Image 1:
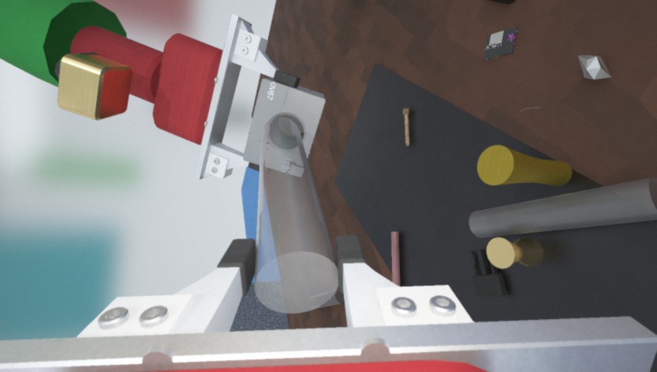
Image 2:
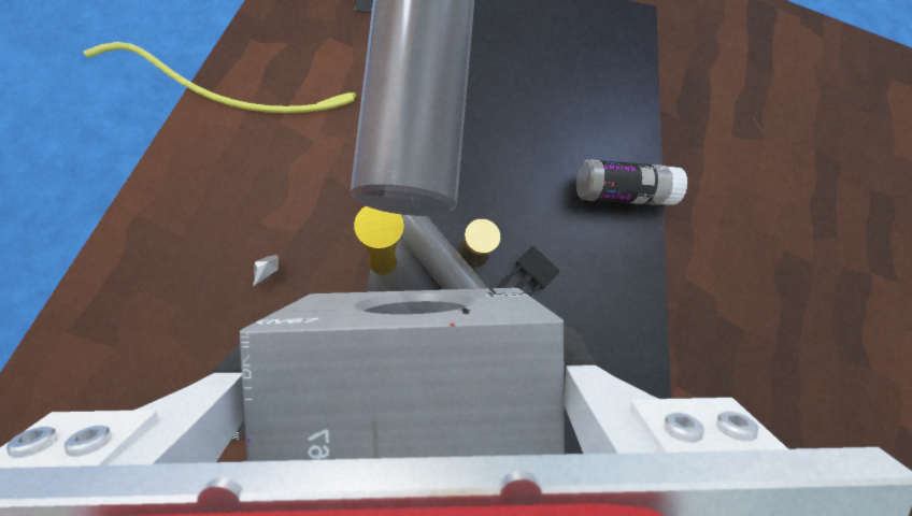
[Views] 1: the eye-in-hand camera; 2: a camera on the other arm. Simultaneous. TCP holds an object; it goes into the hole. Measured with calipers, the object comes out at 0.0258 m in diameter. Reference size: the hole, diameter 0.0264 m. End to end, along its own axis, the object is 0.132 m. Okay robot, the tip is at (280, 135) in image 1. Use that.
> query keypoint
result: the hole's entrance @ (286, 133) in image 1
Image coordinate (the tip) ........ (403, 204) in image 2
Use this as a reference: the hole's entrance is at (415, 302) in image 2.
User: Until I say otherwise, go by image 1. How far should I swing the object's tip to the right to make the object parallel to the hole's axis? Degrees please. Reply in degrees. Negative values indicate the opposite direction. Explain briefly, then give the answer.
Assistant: Tip at (280, 135)
50 mm back along its center line: (284, 167)
If it were straight, that would be at (269, 152)
The difference has a component of 13.8 px to the right
At about 1.91 px/mm, that's 13.8 / 1.91 = 7.2 mm
Its rear end leans asin(7.2 / 50) = 8° that way, so its tip points to the left
Answer: 8

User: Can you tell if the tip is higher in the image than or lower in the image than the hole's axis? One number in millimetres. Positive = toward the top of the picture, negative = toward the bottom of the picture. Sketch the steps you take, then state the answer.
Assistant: Tip at (280, 135), hole at (286, 133)
Gap along the axis ≈ 24.4 mm
Pushed straight in, it lands at (284, 129)
Its miss has a component of 3.4 px toward the top of the picture
Scale that way ≈ 1.34 px/mm
Offset = 3.4 / 1.34 = 2.5 mm
Answer: 2.5

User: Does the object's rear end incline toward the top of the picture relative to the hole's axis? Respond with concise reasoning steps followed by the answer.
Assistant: Tip at (280, 135)
50 mm back along its center line: (284, 167)
If it were straight, that would be at (269, 152)
The difference has a component of 15.8 px toward the bottom of the picture
At about 1.85 px/mm, that's 15.8 / 1.85 = 8.5 mm
Its rear end leans asin(8.5 / 50) = 10° that way, so its tip points toward the top of the picture
Answer: no
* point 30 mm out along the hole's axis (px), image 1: (281, 140)
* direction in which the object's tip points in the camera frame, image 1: [-0.17, -0.48, 0.86]
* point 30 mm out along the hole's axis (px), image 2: (411, 182)
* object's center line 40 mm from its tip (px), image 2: (419, 52)
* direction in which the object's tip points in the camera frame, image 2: [-0.08, 0.99, -0.13]
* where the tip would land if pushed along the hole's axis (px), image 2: (406, 303)

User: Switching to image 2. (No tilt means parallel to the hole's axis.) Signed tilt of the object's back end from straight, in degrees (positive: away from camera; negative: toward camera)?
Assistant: +11°

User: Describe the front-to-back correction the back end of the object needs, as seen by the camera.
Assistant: Leaning toward the camera
